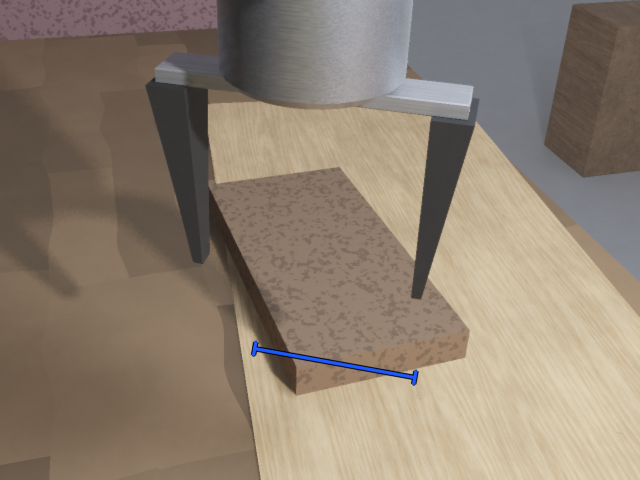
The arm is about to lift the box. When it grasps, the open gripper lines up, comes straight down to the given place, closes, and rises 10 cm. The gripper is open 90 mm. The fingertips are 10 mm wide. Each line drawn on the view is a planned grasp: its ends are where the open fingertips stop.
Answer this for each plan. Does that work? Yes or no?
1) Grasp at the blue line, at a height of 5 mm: No
